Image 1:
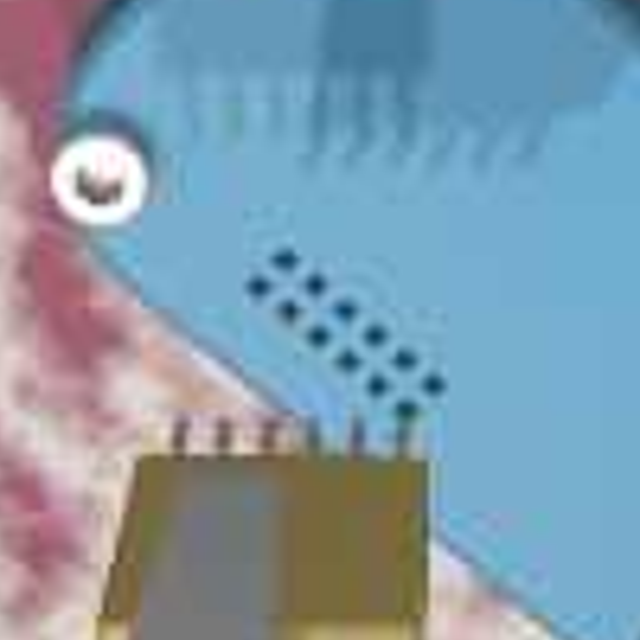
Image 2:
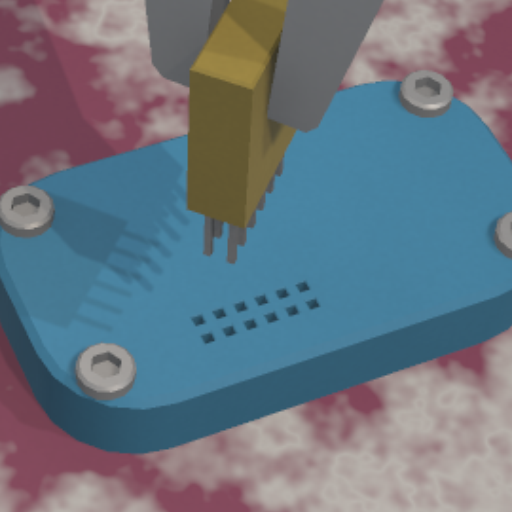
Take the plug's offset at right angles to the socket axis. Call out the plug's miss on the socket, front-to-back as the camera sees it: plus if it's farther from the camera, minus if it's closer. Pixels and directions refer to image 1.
-2 mm
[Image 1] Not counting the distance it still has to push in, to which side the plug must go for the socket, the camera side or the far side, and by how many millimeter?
To the far side, 2 mm.
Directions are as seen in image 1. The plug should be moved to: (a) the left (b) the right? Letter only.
b
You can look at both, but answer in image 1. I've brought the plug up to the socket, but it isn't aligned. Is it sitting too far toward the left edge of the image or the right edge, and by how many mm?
The left edge, 3 mm
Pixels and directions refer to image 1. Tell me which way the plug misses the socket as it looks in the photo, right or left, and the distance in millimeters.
Left, 3 millimeters
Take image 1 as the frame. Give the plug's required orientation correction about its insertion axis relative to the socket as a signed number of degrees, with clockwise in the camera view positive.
43°
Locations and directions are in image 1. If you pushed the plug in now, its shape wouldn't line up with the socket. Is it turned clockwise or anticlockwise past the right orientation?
It's turned anticlockwise past it.
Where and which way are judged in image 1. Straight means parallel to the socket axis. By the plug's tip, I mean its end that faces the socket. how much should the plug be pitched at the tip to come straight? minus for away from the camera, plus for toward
+3°
